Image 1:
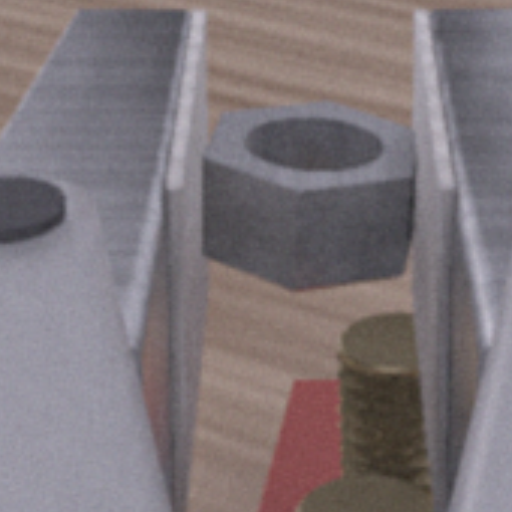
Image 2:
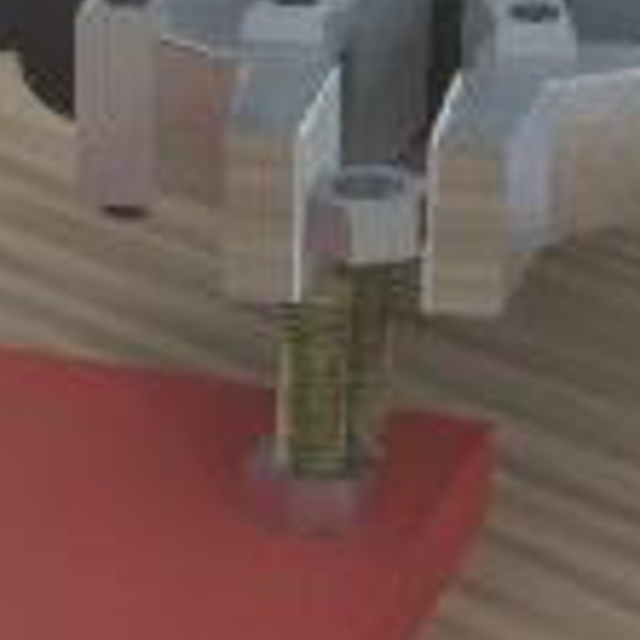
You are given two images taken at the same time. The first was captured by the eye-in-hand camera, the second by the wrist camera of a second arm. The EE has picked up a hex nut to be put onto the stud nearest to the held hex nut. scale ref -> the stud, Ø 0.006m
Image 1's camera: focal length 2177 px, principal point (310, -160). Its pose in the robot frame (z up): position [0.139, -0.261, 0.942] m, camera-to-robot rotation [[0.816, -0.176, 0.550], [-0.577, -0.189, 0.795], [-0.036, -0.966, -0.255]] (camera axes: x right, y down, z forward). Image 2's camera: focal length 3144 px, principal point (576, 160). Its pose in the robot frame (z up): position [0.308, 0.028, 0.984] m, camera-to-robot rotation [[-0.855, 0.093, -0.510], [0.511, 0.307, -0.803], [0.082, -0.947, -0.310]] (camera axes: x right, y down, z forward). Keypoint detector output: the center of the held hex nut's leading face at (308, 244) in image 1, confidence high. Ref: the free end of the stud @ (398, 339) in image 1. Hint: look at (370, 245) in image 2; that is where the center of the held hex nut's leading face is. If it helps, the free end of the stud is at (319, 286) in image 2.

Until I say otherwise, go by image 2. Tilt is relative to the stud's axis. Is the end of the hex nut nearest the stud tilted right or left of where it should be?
right

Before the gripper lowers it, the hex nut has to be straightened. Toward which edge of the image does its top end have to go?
Right

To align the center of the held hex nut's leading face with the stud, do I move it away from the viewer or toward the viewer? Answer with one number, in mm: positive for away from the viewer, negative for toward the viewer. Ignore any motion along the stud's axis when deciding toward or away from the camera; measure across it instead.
1.7
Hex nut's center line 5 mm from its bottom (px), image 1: (314, 145)
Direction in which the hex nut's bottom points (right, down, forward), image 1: [-0.05, 0.97, 0.25]
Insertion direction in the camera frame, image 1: [0.04, 0.97, 0.26]
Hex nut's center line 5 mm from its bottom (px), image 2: (368, 188)
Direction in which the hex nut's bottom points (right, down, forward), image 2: [0.00, 0.95, 0.31]
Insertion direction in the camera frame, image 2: [-0.08, 0.95, 0.31]
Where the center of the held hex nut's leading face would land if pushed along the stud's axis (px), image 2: (366, 296)
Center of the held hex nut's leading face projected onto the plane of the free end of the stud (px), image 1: (311, 329)

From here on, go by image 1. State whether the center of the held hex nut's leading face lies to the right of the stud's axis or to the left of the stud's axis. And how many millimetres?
4.1 mm left

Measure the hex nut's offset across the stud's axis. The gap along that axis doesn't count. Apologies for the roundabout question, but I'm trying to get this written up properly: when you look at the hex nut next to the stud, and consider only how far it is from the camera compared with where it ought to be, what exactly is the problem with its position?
It's too far from the camera

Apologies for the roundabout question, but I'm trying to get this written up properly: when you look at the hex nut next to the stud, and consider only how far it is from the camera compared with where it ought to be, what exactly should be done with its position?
Move it closer to the camera
